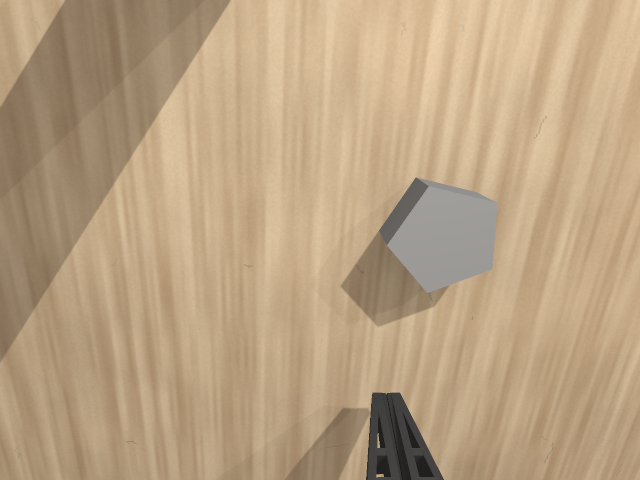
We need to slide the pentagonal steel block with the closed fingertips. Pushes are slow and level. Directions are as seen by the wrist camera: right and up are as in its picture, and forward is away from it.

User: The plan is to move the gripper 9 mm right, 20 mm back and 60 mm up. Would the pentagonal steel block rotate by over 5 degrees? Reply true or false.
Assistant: true

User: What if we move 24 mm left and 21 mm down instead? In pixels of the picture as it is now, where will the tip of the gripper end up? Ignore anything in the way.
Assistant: [319, 455]

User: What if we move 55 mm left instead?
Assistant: [232, 396]

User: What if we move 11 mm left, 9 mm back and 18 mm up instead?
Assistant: [355, 353]
